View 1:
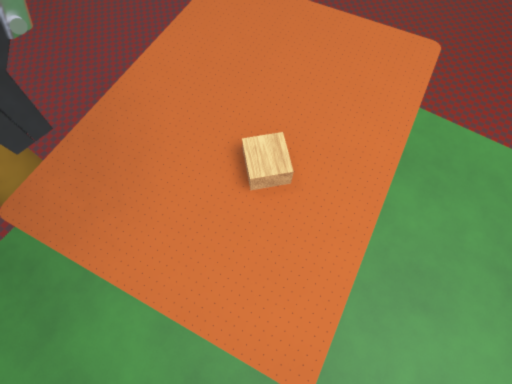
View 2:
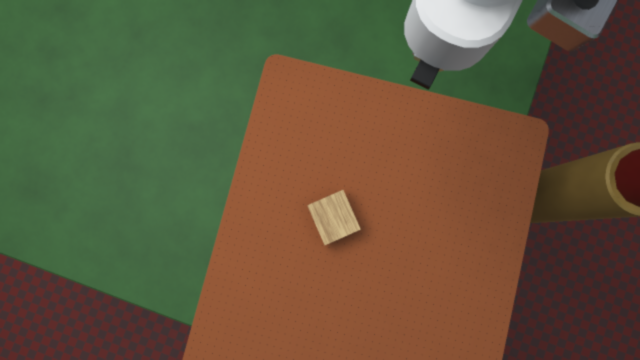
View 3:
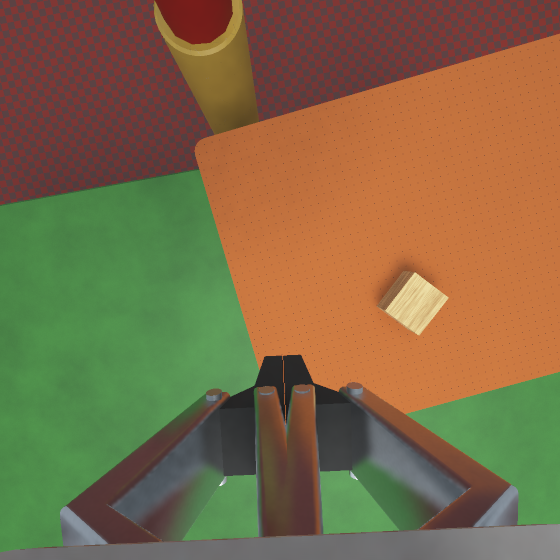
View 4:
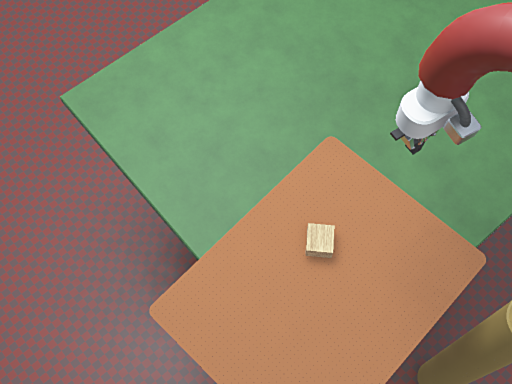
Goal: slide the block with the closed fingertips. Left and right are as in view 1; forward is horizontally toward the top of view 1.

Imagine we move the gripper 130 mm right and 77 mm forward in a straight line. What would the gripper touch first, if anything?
Nothing
